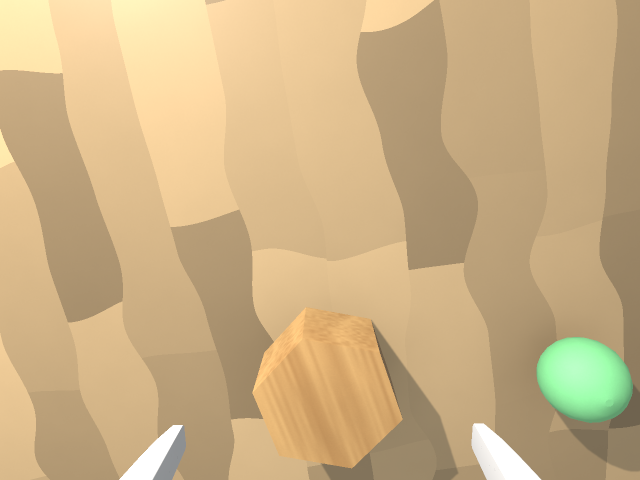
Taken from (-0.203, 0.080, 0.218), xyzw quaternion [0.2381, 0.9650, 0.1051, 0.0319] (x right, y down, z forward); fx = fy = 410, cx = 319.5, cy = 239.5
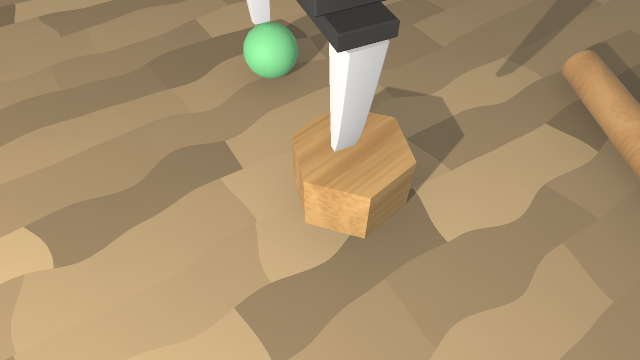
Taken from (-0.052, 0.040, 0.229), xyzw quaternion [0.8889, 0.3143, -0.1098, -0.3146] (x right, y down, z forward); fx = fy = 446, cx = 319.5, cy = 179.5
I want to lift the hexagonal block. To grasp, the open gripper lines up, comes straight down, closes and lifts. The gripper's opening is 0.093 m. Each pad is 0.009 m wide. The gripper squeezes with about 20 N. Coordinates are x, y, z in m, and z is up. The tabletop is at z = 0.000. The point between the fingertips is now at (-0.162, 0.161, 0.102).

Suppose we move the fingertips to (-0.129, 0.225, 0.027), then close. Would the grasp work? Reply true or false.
false

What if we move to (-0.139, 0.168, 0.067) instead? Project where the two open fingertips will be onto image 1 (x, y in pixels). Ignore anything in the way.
(175, 415) and (397, 414)

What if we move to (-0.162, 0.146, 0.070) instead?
(192, 350) and (428, 349)

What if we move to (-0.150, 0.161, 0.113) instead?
(138, 476) and (446, 476)

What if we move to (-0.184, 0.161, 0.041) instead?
(268, 327) and (468, 325)

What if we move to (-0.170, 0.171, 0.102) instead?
(221, 449) and (506, 448)

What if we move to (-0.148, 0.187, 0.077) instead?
(211, 456) and (443, 456)

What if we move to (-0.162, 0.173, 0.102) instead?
(204, 464) and (487, 463)

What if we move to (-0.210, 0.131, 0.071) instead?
(280, 265) and (531, 262)
